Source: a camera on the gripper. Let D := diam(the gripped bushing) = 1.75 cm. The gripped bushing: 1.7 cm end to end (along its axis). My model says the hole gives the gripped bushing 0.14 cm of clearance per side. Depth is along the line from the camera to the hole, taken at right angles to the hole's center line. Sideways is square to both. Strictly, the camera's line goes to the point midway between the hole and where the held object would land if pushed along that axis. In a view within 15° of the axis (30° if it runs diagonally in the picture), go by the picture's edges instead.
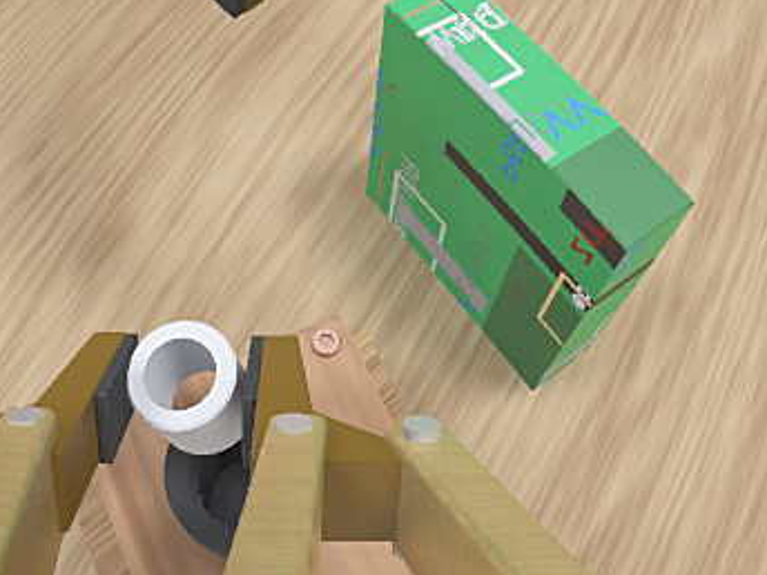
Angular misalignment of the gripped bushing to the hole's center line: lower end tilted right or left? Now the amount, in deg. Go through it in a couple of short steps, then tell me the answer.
Lower end at (205, 404)
10 mm back along its center line: (190, 386)
If it were straight, that would be at (197, 383)
The difference has a component of 8.0 px left
At about 6.3 px/mm, that's 8.0 / 6.3 = 1.3 mm
Its rear end leans asin(1.3 / 10) = 7° that way, so its lower end points right
Final answer: right, 7 degrees
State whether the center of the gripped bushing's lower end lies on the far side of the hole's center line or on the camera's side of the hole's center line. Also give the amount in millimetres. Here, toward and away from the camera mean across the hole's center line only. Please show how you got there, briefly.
Lower end at (205, 404), hole at (248, 470)
Gap along the axis ≈ 8.7 mm
Pushed straight in, it lands at (211, 420)
Its miss has a component of 59.3 px away from the camera
Scale that way ≈ 5.4 px/mm
Offset = 59.3 / 5.4 = 11.0 mm
Final answer: far side, 11.0 mm
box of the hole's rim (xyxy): [191, 415, 306, 527]
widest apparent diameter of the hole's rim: 115 px
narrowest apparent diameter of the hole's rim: 111 px
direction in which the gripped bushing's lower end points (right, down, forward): [0.08, 0.30, 0.95]
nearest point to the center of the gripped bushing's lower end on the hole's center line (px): (244, 456)
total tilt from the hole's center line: 7 degrees
